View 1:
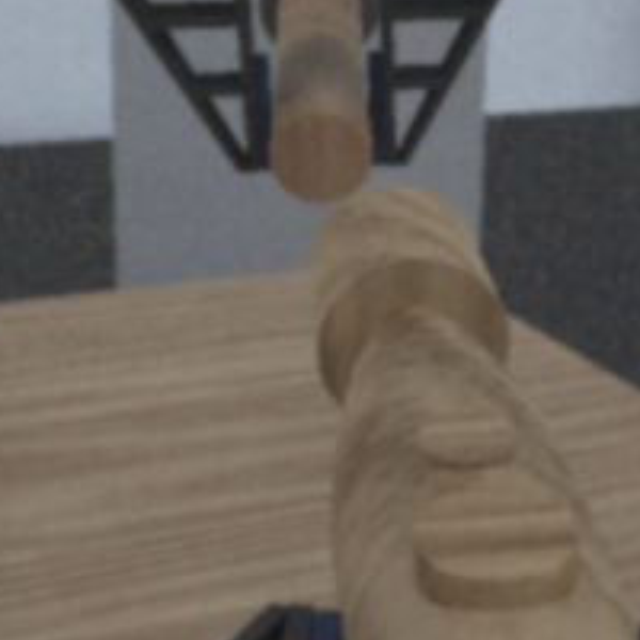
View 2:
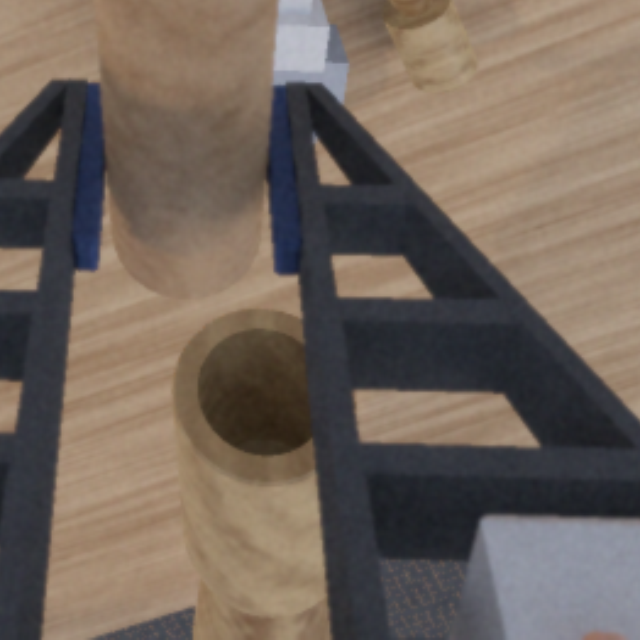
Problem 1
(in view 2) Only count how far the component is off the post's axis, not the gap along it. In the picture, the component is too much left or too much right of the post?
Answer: Too much right
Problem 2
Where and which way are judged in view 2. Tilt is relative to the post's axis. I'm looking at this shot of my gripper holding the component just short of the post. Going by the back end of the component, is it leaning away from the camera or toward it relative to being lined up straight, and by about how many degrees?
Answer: Toward the camera, 10°
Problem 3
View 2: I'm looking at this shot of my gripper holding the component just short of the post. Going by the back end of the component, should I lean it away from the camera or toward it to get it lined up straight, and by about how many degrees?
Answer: Away from the camera, 10°
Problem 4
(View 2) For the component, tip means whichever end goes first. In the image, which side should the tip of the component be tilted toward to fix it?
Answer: Right
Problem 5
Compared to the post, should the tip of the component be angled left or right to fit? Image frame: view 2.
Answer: Right.
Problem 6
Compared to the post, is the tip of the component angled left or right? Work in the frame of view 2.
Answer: Left.
